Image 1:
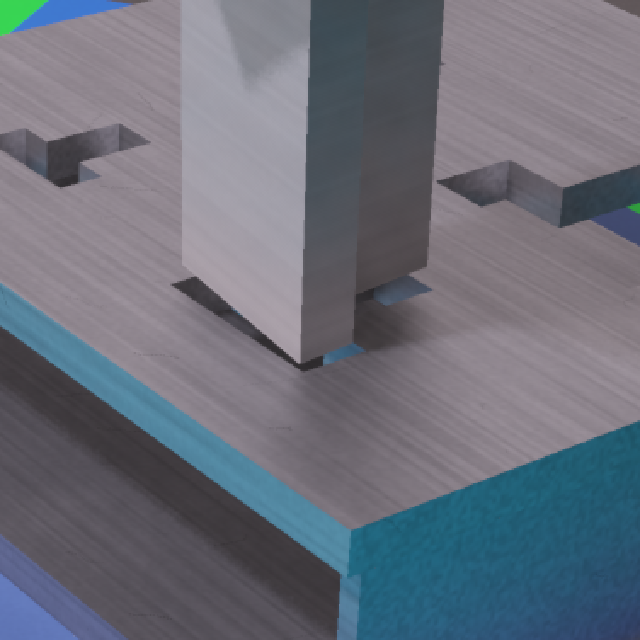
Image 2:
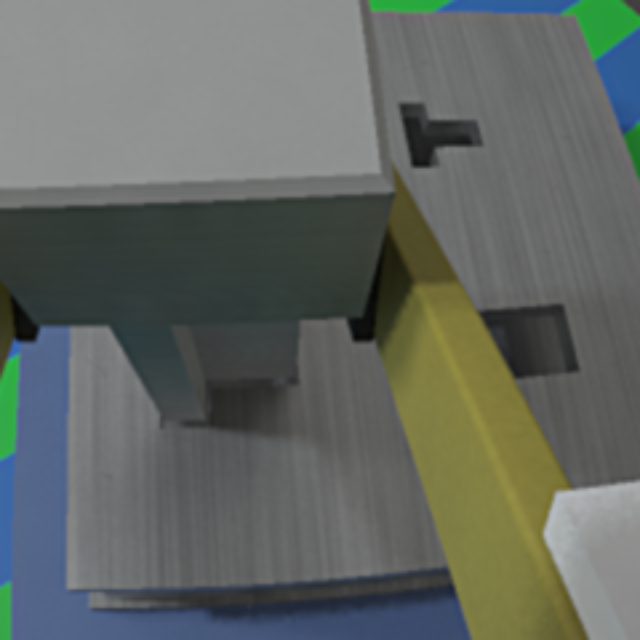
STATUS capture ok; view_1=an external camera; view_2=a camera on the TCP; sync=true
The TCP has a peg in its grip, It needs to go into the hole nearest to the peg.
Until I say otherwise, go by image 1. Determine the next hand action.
Tilt the peg's tail end 7.9 degrees away from the viewer, pivoting on its tip. Twist it 2.1 degrees anticlockwise, as seen from its tail end. Then push it straight in.
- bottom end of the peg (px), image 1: (323,280)
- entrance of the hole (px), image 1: (321,299)
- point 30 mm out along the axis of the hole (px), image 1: (336,44)
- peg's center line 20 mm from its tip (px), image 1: (328,123)
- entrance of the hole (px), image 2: (228,360)
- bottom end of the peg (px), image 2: (229,355)
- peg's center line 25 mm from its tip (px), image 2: (220,308)
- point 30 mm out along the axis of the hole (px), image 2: (237,284)
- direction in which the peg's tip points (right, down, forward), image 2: [0.06, 0.51, 0.86]
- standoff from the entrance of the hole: 2.3 mm
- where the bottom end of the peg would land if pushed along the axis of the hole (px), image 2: (228,360)
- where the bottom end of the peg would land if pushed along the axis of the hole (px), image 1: (322,299)
